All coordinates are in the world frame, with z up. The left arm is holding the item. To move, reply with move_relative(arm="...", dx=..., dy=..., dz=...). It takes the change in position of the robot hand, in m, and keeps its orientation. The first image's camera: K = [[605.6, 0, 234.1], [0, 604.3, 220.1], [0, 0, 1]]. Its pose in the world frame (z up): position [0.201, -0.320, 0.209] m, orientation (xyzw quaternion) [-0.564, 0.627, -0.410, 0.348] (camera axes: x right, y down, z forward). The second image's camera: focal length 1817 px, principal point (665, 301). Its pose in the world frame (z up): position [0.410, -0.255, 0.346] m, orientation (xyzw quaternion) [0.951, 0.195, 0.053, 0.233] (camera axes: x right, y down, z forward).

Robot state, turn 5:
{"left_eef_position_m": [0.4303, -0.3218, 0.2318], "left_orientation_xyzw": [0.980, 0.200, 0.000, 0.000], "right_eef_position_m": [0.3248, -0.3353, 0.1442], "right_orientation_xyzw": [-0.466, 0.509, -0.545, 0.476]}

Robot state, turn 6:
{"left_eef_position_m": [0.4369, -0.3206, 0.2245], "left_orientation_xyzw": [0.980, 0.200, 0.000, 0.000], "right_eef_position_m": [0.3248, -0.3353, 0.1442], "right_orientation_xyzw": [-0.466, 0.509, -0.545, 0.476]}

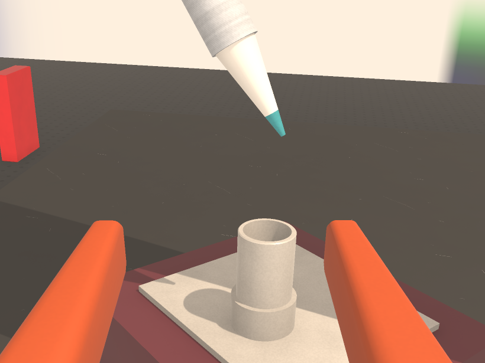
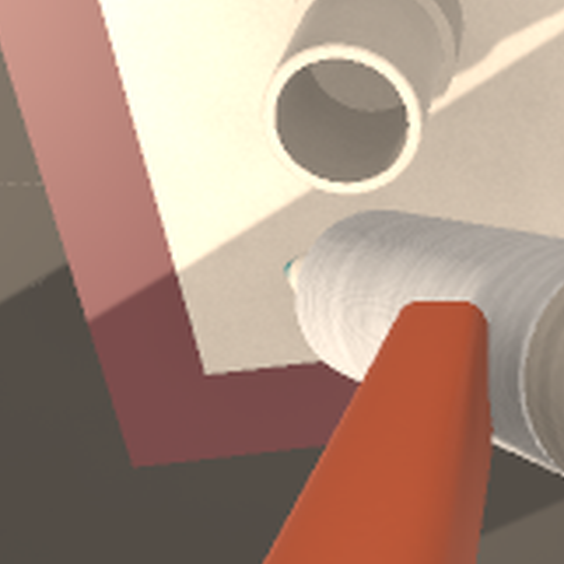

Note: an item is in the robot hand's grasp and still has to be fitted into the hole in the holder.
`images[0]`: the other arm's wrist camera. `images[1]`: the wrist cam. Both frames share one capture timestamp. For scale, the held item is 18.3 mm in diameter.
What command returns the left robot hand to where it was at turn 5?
move_relative(arm="left", dx=-0.0066, dy=-0.0012, dz=0.0073)
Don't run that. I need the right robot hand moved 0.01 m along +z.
move_relative(arm="right", dx=0.0000, dy=0.0000, dz=0.0100)
